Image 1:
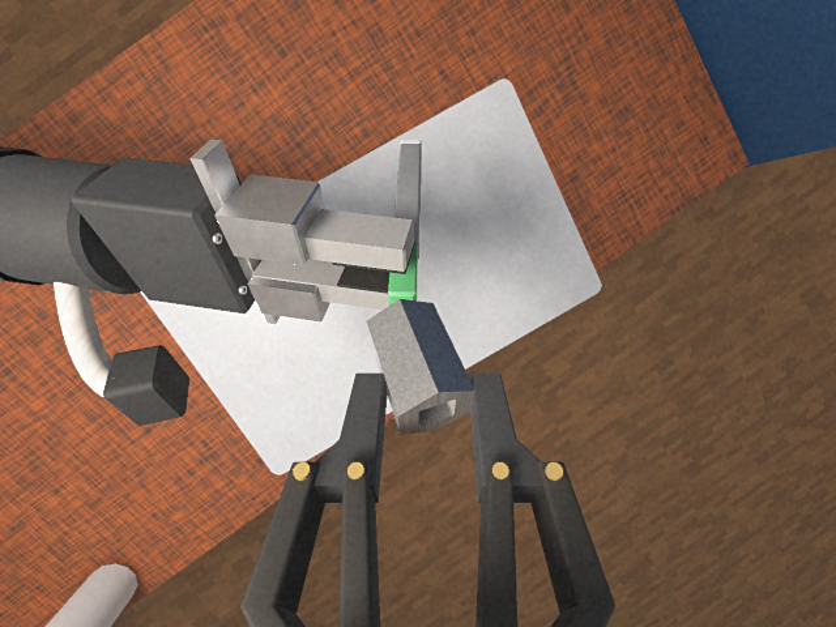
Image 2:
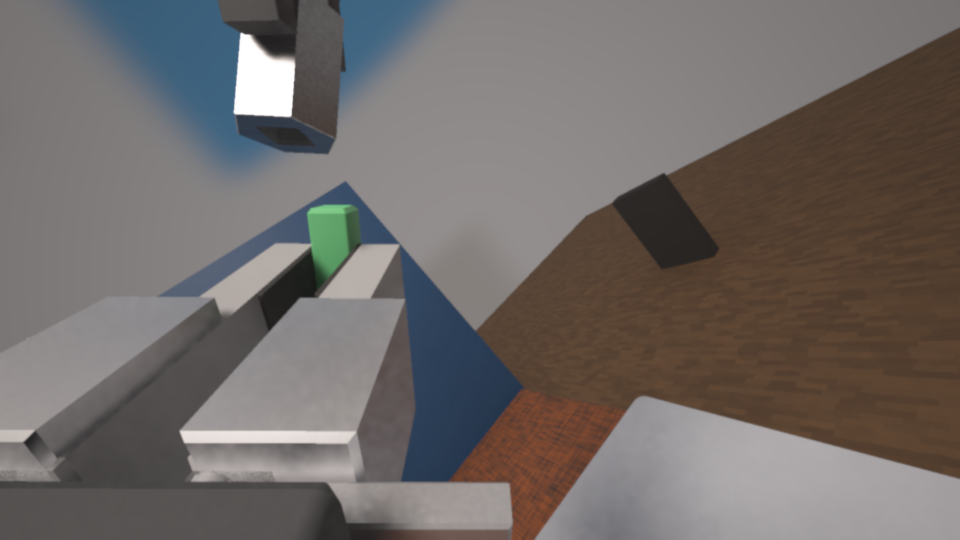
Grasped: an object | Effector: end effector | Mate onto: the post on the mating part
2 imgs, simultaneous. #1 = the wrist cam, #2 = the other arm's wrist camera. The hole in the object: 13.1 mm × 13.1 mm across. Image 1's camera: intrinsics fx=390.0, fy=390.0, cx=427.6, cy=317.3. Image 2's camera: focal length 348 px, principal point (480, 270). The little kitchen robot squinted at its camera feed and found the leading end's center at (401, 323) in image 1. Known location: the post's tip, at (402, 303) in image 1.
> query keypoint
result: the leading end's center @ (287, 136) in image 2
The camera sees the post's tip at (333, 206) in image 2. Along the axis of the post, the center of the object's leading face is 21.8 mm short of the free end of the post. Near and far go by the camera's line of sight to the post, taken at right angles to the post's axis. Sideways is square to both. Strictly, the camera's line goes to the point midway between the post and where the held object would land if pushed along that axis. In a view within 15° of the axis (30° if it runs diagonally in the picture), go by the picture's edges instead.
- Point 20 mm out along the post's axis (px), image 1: (400, 338)
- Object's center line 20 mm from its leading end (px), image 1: (417, 364)
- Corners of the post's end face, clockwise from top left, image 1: (390, 296), (413, 296), (414, 311), (391, 311)
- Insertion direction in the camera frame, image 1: [0.00, -0.77, 0.64]
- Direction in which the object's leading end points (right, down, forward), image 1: [-0.34, -0.74, 0.58]
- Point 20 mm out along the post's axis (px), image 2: (326, 143)
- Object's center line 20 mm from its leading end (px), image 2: (291, 76)
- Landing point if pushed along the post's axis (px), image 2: (296, 206)
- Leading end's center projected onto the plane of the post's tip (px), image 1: (403, 284)
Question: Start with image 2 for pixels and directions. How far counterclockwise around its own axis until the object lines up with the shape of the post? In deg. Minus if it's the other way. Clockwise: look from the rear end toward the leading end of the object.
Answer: 0.0
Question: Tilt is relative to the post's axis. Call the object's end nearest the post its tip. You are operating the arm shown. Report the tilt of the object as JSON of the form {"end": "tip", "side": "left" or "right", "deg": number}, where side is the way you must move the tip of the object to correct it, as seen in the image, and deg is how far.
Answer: {"end": "tip", "side": "right", "deg": 9.8}
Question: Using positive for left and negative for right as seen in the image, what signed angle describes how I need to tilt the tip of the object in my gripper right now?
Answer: -9.8°
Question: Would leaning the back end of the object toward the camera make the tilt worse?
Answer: No
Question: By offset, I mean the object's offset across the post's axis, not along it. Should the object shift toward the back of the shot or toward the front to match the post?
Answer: Toward the front
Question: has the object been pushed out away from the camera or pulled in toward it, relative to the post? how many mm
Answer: pushed out away from the camera, 6 mm
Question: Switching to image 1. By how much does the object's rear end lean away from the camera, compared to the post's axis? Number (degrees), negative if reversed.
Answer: 0.4
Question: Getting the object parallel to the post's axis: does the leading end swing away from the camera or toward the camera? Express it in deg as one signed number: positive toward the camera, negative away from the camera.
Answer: -0.4
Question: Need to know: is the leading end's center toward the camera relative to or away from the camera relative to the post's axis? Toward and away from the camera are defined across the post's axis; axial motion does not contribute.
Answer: Toward
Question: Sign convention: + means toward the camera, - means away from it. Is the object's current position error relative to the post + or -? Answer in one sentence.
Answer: The error is +.
